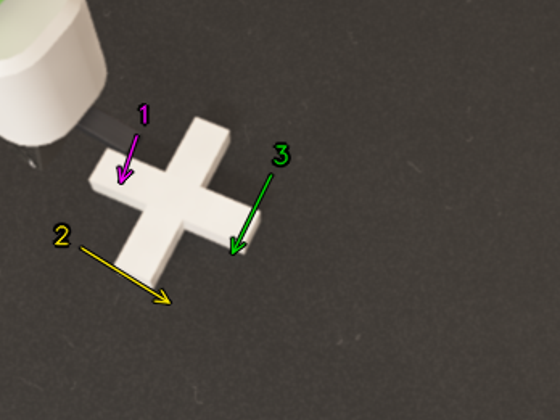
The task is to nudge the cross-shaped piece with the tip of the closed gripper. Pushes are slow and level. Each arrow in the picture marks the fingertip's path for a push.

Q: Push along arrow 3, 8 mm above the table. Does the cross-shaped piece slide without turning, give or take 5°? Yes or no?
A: No
